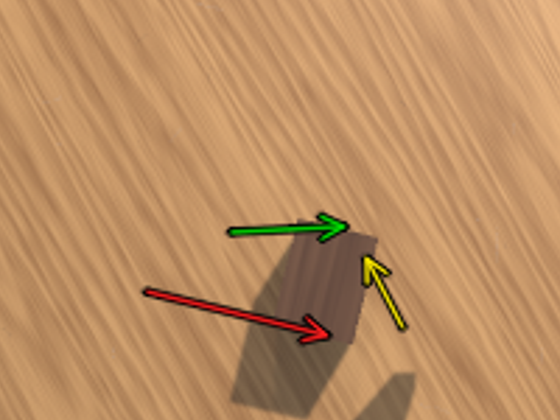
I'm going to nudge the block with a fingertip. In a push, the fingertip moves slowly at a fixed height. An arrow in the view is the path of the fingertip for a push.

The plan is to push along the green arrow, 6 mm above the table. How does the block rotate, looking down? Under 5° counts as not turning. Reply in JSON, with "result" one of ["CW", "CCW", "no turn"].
{"result": "CW"}
